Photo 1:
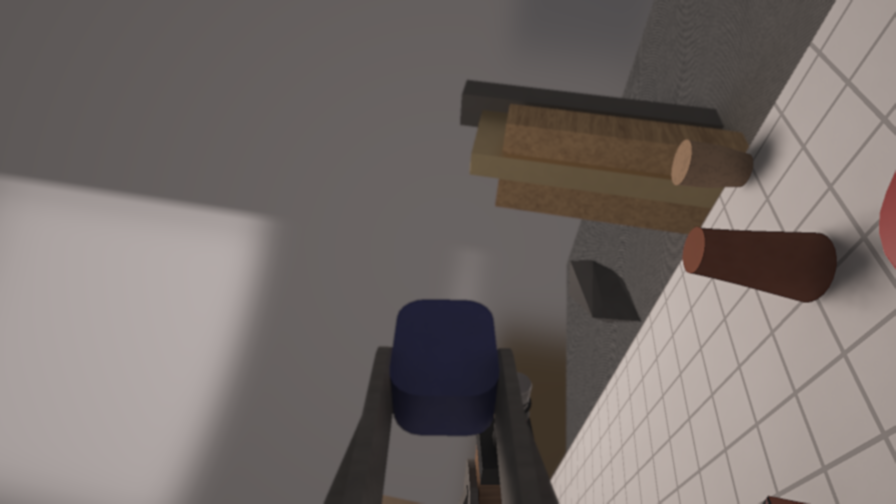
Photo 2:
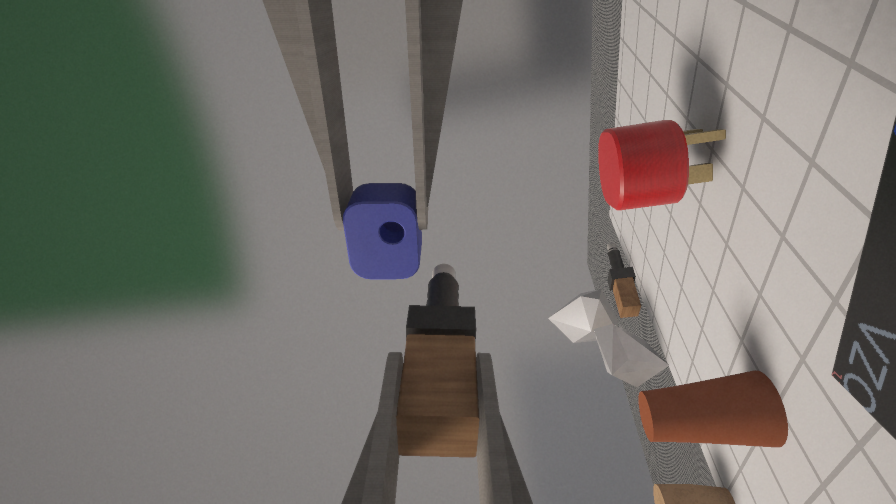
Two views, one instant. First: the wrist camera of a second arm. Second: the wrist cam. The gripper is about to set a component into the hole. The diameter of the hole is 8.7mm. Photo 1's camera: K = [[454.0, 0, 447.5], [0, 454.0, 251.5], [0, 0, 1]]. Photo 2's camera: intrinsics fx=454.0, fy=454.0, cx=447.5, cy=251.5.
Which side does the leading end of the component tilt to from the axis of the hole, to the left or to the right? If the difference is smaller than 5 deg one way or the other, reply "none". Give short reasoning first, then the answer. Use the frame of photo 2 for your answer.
Leading end at (444, 272)
50 mm back along its center line: (439, 385)
If it were straight, that would be at (442, 386)
The difference has a component of 2.9 px to the left
At about 4.01 px/mm, that's 2.9 / 4.01 = 0.7 mm
Its back end leans asin(0.7 / 50) = 1° that way, so its leading end points to the right
Final answer: none
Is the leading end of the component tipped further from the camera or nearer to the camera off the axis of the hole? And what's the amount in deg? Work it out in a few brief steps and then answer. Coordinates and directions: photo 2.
If it were straight, the component would be seen about 35° from end-on
It's seen about 34° from end-on
Its back end leans 35 - 34 = 1° nearer to the camera, so its leading end points further from the camera
Final answer: further, 1 deg
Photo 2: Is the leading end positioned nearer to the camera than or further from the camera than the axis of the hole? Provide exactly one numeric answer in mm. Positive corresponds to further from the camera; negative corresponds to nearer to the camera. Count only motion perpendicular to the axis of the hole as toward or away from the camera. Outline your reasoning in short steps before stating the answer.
Photo 2: leading end at (444, 272), hole at (391, 233)
Photo 1: leading end at (518, 382), hole at (458, 396)
Let g be the gap along the axis, d the offset away from photo 2's camera, and s the offset to the right in photo 2
s ≈ 19.3 mm
In photo 2 it looks 9.5 mm out along the axis: 0.5 g + 0.86 d - 0.1 s = 9.5
In photo 1 it looks -4.8 mm out along the axis: 0.6 g - 0.79 d - 0.15 s = -4.8
Solving: g = 8.1 mm, d = 8.6 mm
Final answer: 8.6
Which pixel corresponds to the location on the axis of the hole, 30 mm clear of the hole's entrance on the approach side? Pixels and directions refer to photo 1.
(455, 459)
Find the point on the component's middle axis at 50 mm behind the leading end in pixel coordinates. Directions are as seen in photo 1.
(501, 474)
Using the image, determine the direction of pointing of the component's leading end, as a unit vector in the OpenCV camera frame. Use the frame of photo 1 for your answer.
[0.03, -0.82, -0.57]
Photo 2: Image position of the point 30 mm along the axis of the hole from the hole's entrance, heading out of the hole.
(380, 284)
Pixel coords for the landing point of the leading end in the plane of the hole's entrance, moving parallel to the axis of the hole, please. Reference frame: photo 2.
(444, 259)
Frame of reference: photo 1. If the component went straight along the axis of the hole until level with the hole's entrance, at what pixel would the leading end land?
(521, 363)
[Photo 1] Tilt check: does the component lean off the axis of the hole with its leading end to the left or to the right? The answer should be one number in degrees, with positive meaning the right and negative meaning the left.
1
